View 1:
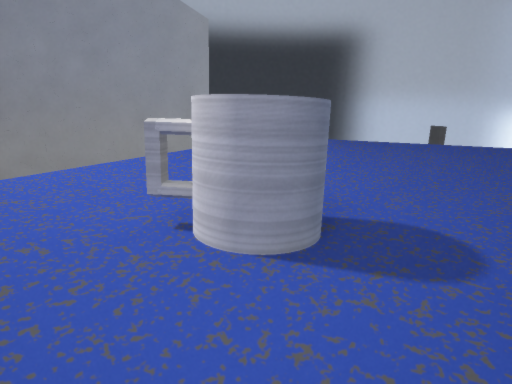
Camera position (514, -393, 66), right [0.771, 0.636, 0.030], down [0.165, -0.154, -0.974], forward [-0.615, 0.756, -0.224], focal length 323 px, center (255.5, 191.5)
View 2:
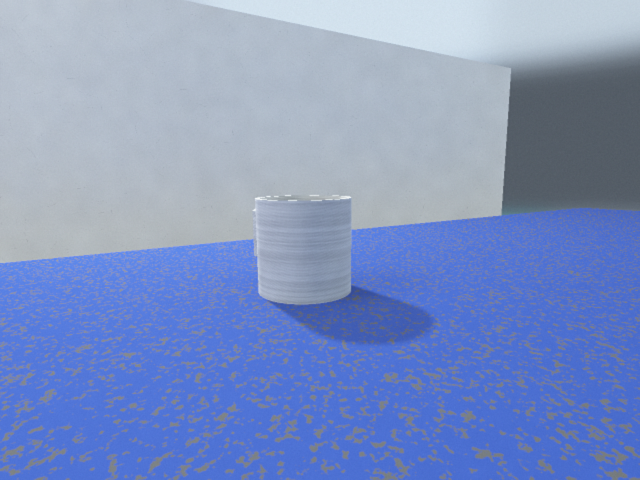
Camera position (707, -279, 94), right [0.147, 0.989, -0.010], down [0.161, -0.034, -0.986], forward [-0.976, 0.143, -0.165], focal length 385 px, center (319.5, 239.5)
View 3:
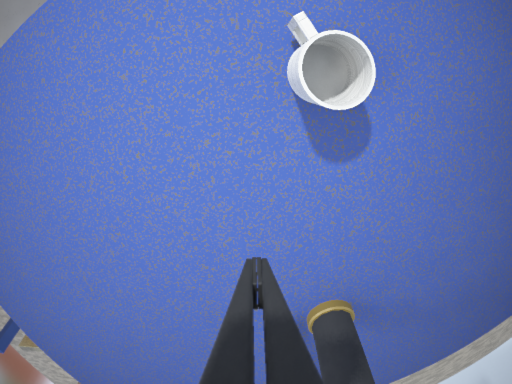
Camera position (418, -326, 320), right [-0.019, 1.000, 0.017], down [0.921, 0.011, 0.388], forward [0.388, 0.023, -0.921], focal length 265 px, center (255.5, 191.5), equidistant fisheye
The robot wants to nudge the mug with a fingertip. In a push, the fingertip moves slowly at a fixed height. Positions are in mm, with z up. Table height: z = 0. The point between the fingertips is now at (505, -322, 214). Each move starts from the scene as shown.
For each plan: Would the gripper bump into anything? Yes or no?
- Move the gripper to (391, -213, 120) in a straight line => No
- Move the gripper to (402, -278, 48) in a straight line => Yes
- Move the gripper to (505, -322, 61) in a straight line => No
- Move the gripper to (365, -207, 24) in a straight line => Yes
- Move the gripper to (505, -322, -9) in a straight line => Yes
